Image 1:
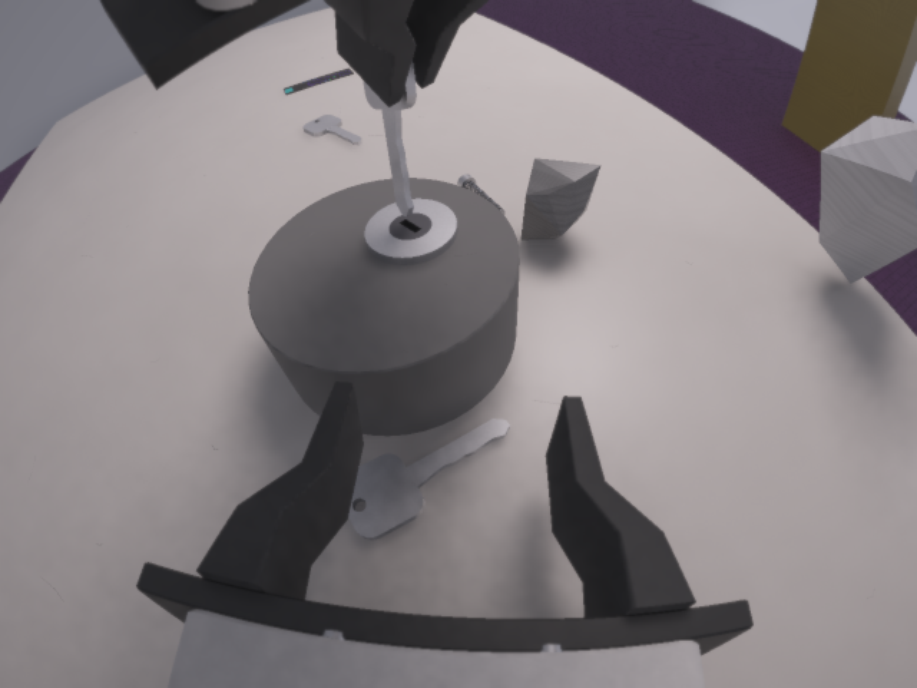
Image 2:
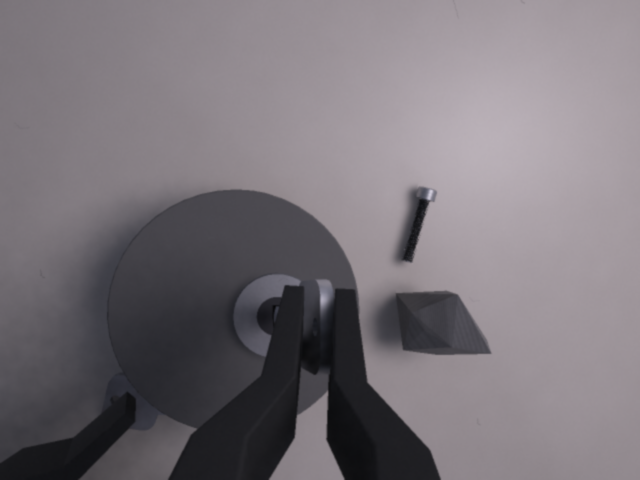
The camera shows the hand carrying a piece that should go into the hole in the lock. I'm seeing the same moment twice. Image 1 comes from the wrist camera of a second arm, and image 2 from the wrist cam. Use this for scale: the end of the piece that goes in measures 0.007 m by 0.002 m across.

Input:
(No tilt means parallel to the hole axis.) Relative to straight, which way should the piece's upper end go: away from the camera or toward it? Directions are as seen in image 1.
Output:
Its upper end should go toward the camera.
